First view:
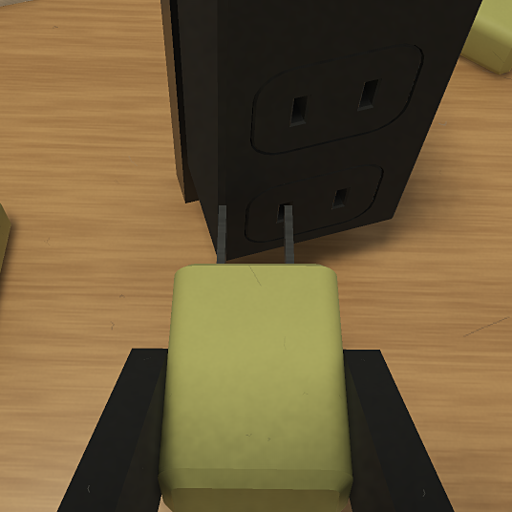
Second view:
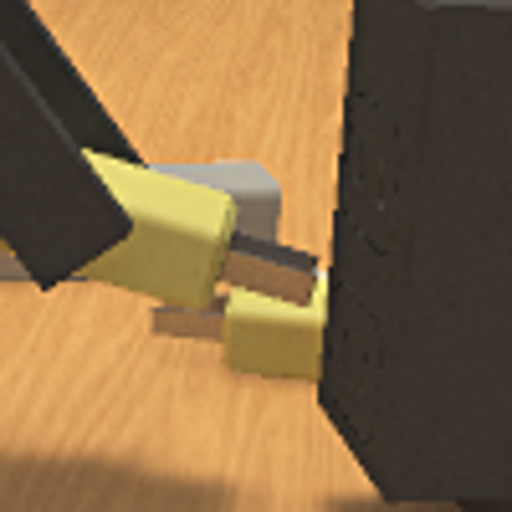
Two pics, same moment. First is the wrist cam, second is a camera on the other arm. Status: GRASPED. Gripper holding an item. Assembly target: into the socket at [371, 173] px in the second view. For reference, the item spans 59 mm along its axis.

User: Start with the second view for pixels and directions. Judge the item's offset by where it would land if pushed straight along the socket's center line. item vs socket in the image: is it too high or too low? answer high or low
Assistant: low
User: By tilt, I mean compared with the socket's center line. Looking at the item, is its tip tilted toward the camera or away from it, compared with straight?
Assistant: toward
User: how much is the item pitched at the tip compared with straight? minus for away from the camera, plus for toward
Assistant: +13°
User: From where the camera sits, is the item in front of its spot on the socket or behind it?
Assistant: behind
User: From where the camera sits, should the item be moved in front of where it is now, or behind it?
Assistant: in front
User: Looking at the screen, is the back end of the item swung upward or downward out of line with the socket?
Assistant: upward
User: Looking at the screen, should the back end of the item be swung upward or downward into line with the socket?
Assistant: downward
